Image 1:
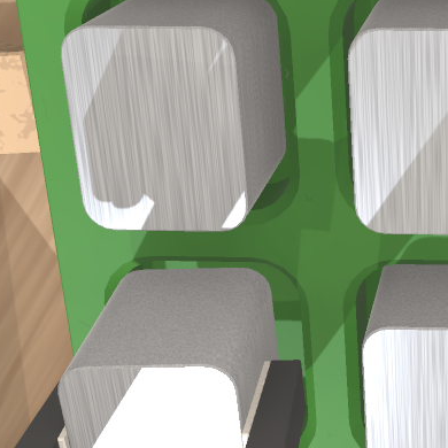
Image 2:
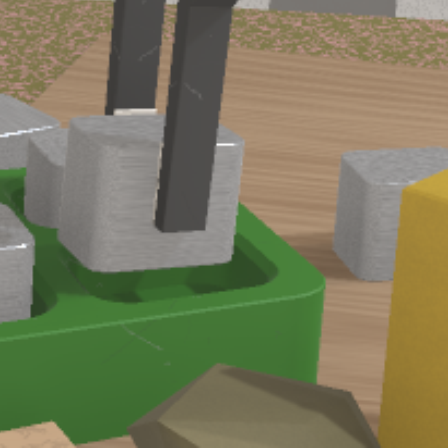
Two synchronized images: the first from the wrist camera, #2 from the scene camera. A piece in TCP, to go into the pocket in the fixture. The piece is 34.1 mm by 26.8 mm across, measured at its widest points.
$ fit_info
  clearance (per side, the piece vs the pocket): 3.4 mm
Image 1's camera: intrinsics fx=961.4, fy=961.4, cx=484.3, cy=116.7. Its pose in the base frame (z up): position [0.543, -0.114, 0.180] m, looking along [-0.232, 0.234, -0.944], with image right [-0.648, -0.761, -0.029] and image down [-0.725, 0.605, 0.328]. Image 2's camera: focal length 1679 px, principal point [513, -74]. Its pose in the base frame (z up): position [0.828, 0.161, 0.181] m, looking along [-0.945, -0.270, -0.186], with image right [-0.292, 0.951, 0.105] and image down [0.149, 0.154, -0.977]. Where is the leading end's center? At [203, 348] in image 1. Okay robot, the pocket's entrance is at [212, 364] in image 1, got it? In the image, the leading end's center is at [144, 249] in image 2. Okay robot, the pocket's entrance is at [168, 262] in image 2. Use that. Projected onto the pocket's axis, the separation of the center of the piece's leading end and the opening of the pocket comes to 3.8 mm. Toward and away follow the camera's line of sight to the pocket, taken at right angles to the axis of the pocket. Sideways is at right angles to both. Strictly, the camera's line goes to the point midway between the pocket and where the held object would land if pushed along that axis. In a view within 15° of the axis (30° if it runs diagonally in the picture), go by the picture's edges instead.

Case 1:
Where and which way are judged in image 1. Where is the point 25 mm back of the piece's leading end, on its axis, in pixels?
[164, 444]

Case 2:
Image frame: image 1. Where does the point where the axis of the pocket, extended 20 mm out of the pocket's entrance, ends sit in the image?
[177, 432]

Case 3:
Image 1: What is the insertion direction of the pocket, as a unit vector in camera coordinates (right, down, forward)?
[0.03, -0.33, 0.94]

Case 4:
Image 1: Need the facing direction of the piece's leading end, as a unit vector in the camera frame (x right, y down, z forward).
[-0.02, -0.38, 0.92]

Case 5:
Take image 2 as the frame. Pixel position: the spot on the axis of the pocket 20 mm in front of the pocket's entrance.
[174, 179]

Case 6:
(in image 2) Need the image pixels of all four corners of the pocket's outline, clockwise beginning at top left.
[56, 245], [223, 225], [281, 279], [105, 303]

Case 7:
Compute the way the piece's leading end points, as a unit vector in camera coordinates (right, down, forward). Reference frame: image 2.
[-0.12, 0.99, 0.11]

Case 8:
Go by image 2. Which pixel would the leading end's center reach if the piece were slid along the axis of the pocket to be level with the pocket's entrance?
[143, 265]

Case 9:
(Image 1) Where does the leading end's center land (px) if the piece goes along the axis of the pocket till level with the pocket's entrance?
[210, 337]

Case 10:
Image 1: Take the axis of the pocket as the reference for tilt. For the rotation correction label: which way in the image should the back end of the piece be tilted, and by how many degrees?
Left, 4°

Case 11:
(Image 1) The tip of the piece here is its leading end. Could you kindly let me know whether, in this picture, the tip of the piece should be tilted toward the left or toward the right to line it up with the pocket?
The tip should be tilted toward the right.

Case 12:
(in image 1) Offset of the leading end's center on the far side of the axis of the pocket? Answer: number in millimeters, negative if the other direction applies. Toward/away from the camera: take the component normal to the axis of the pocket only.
-5.1

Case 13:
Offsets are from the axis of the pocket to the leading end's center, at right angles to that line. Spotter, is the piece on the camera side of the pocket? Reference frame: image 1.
Yes

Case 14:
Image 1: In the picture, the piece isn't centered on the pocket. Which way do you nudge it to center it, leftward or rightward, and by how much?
Rightward, 2.7 mm

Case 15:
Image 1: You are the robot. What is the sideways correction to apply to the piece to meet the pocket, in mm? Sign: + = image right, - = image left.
+2.7 mm

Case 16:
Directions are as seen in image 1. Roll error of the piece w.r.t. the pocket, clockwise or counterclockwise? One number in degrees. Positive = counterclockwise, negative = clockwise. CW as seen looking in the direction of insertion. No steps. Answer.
+1
